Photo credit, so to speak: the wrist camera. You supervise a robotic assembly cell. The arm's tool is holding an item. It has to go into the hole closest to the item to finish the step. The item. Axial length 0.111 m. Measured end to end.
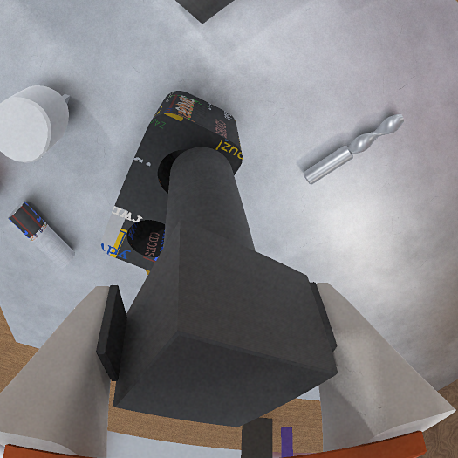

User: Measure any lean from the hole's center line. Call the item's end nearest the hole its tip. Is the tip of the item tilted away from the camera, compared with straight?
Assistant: Yes

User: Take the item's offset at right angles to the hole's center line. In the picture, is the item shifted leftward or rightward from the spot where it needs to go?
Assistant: It's shifted rightward.

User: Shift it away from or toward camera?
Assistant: Away

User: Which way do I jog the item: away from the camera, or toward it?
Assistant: away

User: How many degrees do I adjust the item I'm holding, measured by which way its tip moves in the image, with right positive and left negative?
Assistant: 4.6°

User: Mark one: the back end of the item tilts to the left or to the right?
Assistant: right

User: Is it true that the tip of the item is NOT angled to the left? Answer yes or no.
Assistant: no
